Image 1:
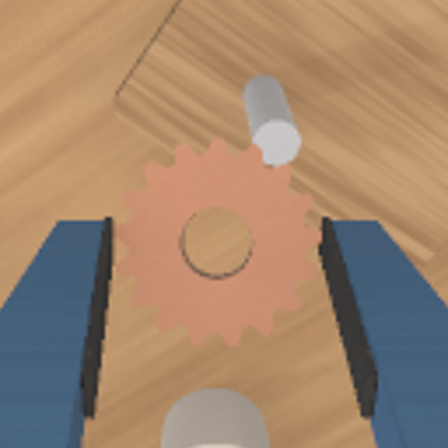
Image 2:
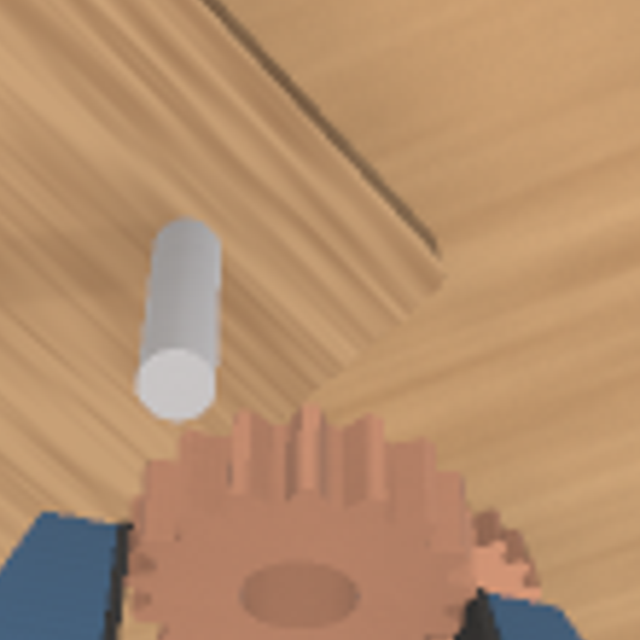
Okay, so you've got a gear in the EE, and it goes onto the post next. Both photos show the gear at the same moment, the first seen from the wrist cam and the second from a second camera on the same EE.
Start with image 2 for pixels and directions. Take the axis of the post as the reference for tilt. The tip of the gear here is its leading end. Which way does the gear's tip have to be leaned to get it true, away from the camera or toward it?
Away
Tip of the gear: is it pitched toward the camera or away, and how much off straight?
Toward, 20°
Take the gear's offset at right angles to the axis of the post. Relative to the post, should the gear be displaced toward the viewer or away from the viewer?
Away from the viewer
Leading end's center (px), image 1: (217, 240)
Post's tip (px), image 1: (276, 143)
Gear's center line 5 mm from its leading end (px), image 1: (216, 242)
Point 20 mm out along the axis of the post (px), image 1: (287, 181)
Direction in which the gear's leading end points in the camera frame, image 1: [0.06, -0.08, 1.00]
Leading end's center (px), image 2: (300, 517)
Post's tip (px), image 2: (176, 385)
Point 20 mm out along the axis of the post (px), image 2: (168, 487)
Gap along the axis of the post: 30 mm
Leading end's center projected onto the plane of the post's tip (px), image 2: (292, 356)
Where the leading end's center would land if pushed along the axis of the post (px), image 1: (213, 173)
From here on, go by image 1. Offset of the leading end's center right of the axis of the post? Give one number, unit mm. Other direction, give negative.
-12
